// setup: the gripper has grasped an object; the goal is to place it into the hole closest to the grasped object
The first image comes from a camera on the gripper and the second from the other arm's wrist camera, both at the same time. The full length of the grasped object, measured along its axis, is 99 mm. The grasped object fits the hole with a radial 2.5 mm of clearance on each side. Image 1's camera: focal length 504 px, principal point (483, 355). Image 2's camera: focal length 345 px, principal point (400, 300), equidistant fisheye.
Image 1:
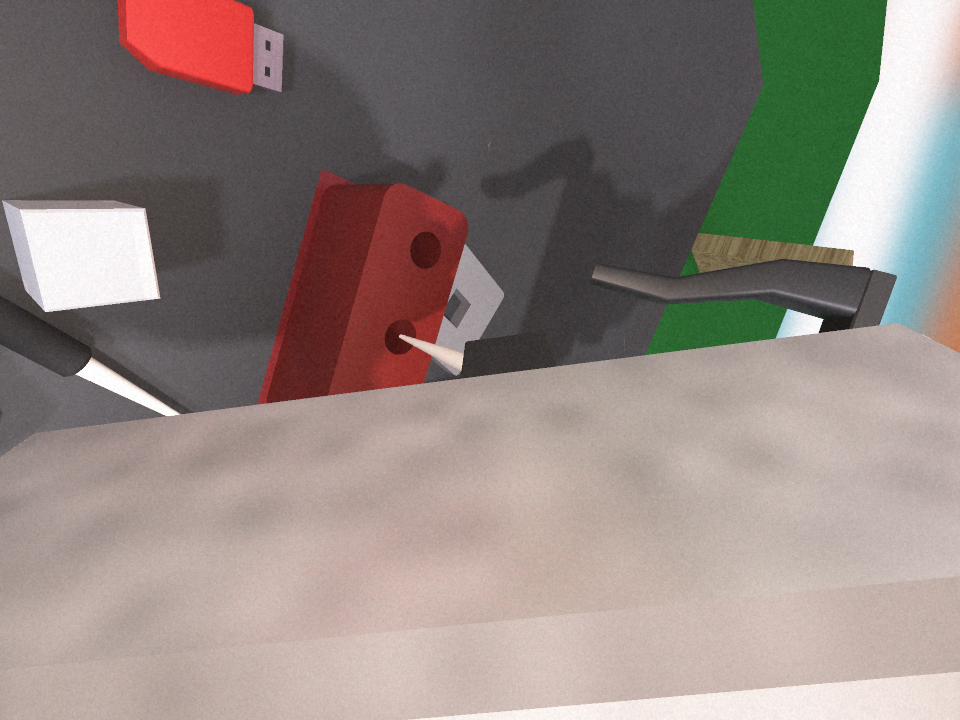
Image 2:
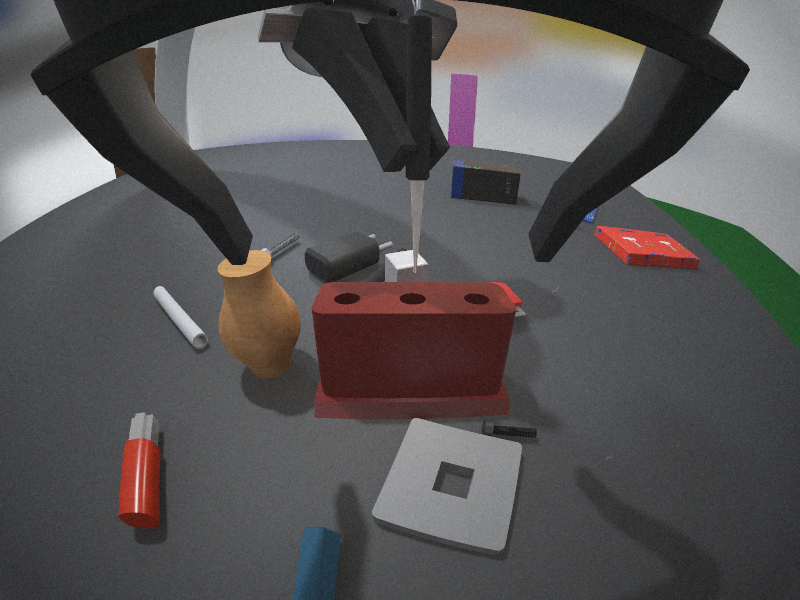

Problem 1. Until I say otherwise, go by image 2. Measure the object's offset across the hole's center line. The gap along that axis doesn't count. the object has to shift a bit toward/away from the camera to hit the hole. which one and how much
toward, 5.9 mm
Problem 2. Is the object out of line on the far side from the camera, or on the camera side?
On the far side from the camera, 5.9 mm.
